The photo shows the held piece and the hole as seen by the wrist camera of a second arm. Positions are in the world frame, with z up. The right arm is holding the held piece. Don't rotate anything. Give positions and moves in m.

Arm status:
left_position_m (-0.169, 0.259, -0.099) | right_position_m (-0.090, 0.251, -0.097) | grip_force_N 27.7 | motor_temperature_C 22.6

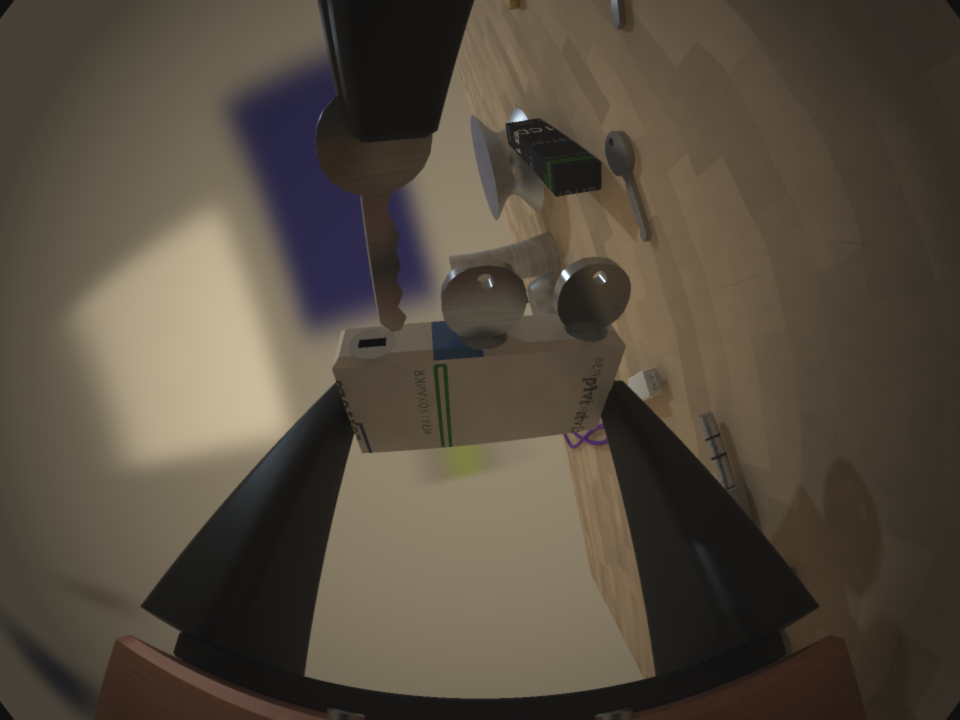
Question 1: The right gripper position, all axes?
(-0.090, 0.251, -0.097)

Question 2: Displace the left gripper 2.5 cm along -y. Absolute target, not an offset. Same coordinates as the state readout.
(-0.169, 0.234, -0.099)
